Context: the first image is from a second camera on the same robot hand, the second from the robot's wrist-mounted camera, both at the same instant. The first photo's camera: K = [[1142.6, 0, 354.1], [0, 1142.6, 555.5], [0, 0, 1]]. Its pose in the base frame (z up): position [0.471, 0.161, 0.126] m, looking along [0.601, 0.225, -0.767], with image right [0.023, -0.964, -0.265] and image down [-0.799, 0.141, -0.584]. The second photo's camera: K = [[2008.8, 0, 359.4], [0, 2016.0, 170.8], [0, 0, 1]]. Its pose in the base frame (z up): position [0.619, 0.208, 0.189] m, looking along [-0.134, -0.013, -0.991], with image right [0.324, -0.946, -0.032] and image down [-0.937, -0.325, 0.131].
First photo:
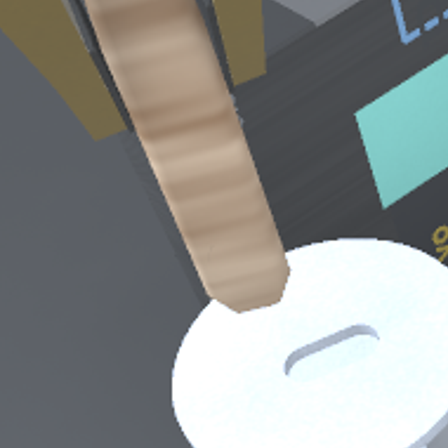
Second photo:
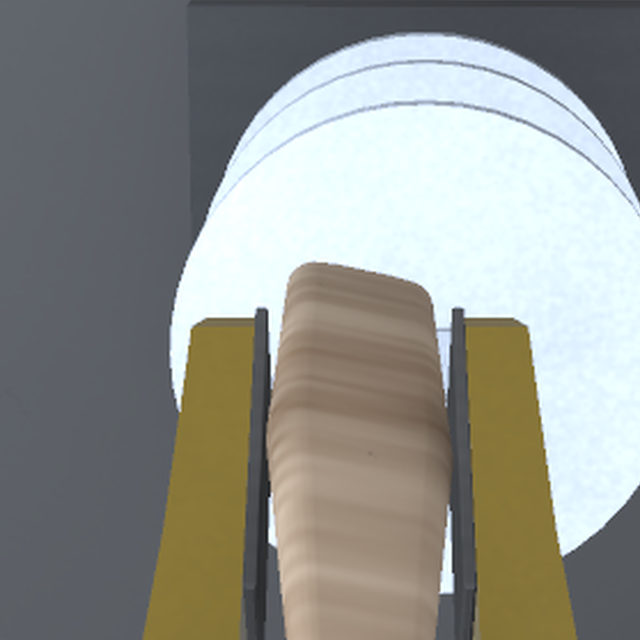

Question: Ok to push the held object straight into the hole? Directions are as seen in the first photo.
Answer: Not yet. Turn the held object 12° counterclockwise, as seen from its back end. Move the held object 7 mm right and 8 mm toward the camera. Then guide it straight in.
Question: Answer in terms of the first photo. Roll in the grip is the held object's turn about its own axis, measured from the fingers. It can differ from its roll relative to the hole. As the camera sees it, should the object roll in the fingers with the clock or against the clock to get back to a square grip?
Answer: against the clock
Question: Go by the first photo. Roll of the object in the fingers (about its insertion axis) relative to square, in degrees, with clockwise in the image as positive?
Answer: 12°
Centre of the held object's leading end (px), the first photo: (257, 302)
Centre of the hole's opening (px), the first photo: (331, 353)
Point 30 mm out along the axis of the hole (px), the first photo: (263, 175)
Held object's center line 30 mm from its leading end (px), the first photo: (180, 108)
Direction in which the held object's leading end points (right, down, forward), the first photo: [0.21, 0.55, 0.81]
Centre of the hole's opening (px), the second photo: (440, 365)
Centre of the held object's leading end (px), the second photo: (359, 285)
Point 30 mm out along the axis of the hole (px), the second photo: (443, 506)
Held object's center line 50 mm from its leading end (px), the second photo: (359, 520)
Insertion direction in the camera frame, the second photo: [0.03, -0.22, 0.97]
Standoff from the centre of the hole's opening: 6 mm
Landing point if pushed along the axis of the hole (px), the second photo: (362, 266)
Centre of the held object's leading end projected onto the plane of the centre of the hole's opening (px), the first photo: (269, 330)
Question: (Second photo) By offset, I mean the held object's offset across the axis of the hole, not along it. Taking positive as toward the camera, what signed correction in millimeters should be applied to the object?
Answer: -8 mm
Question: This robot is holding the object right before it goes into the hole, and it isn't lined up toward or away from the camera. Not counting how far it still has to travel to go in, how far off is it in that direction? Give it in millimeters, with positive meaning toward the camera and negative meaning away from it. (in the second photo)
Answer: +8 mm
